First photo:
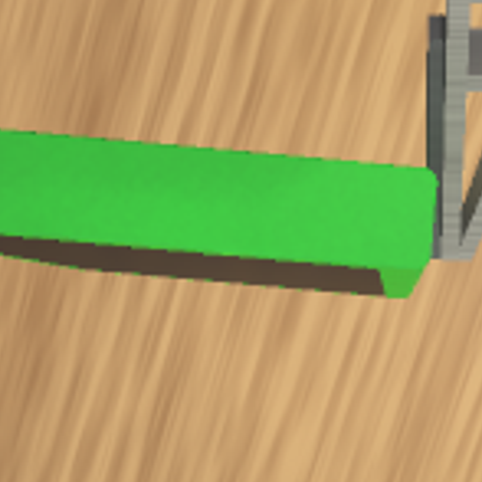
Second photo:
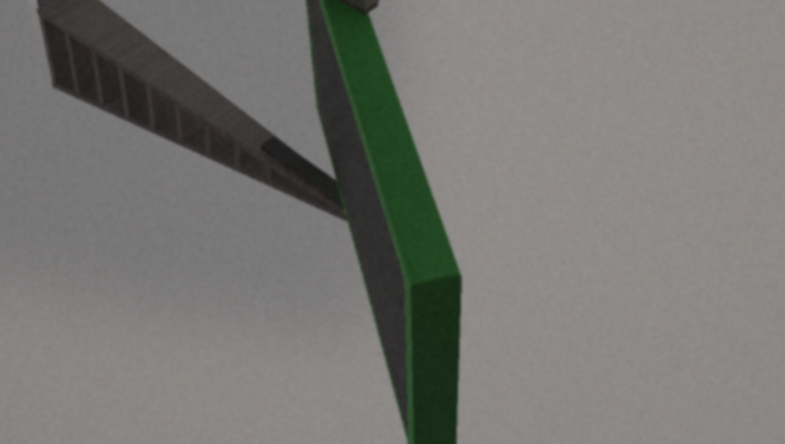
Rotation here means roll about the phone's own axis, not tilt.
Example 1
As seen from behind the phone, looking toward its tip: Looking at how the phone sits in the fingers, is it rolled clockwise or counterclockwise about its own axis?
Clockwise
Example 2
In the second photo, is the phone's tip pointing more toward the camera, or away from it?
Toward
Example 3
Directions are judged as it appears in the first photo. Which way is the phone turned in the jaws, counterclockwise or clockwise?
Clockwise
